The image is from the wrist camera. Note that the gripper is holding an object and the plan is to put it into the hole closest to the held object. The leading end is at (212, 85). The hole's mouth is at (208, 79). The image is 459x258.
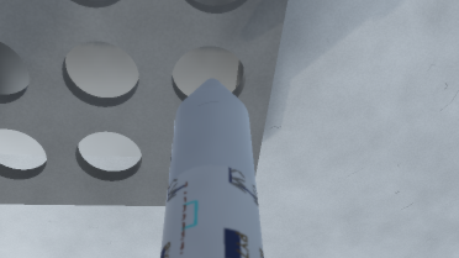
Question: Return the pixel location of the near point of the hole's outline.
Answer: (205, 46)

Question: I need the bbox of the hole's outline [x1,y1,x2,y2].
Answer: [171, 46, 245, 110]

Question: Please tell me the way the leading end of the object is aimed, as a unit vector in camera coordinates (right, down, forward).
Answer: [0.00, -0.65, 0.76]

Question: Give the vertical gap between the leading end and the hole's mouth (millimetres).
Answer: 9 mm

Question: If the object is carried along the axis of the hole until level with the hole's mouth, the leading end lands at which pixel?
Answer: (210, 70)

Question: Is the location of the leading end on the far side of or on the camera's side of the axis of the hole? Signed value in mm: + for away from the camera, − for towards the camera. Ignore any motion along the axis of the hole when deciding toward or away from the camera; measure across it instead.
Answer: -3

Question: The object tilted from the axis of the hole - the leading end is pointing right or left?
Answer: Right

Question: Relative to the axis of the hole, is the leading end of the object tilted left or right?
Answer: Right
